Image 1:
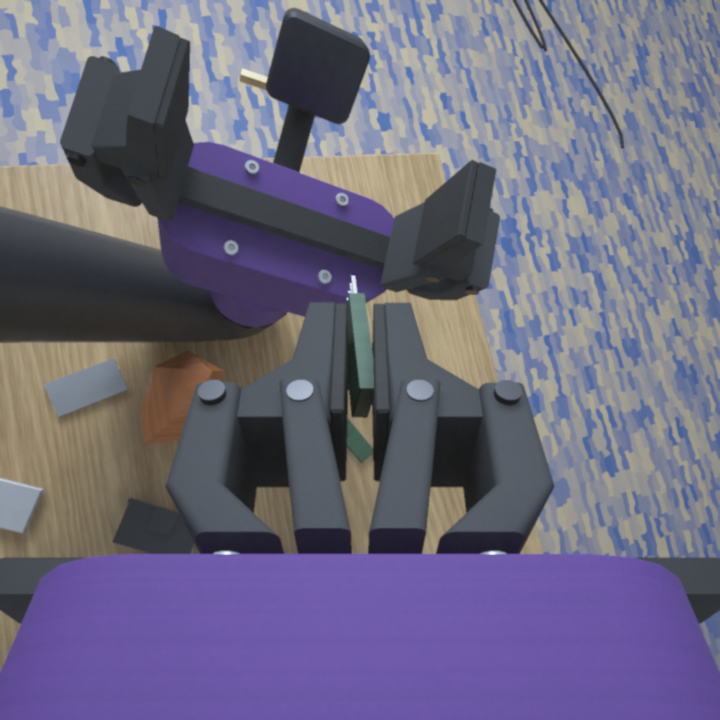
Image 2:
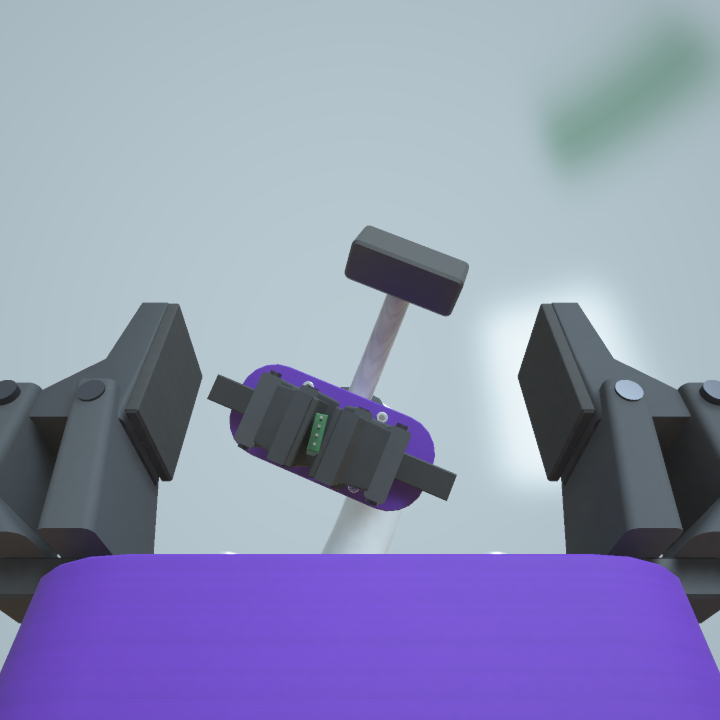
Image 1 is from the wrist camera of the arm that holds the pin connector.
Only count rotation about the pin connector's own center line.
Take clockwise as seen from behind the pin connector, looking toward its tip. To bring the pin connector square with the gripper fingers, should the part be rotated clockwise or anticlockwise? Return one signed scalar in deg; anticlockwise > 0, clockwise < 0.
9.5
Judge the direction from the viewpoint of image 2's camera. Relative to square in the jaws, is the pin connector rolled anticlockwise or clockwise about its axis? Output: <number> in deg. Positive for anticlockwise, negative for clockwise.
9.5
